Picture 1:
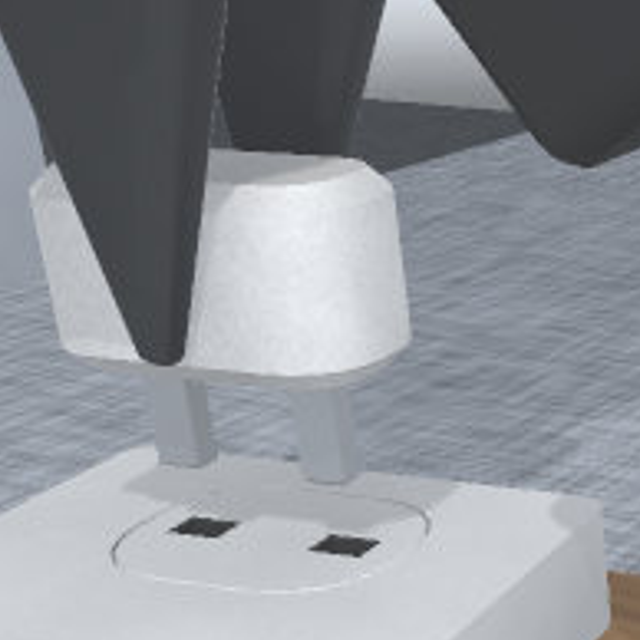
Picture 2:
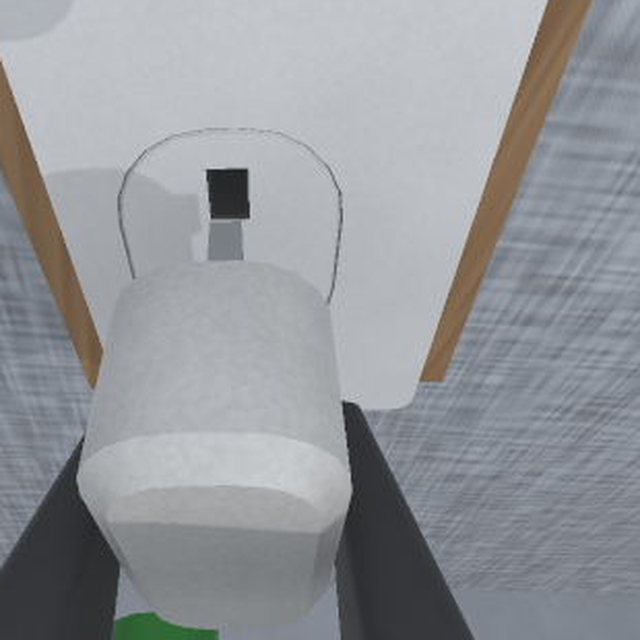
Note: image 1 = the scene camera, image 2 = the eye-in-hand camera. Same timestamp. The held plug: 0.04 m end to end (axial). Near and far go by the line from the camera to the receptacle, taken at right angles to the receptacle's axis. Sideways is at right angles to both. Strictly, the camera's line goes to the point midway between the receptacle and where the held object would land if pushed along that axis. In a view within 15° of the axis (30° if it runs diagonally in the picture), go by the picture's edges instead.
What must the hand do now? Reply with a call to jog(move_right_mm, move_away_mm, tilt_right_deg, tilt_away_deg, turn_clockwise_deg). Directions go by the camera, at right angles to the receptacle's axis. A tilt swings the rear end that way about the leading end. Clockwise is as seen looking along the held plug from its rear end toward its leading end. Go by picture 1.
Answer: jog(0.3, -0.3, 0, 0, 0)
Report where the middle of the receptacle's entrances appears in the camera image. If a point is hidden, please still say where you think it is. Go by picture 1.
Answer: x=273, y=536
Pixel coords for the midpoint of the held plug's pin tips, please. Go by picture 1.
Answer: x=260, y=471
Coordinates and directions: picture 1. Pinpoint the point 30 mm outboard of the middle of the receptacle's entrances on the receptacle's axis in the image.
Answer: x=237, y=322
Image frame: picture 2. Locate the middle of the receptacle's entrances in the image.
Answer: x=232, y=258
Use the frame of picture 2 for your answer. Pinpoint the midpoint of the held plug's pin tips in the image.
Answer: x=231, y=301
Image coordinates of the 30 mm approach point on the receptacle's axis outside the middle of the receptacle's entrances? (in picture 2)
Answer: x=229, y=414
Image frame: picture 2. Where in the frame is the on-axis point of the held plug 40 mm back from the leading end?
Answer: x=224, y=572
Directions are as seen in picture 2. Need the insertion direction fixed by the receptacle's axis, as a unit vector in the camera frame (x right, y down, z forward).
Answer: [0.00, -0.79, 0.61]
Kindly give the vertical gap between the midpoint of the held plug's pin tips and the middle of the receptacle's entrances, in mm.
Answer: 9 mm
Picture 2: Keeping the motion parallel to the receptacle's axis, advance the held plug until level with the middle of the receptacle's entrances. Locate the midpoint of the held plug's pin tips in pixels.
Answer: x=232, y=260
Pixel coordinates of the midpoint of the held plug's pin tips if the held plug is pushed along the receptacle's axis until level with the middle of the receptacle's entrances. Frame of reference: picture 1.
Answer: x=271, y=536
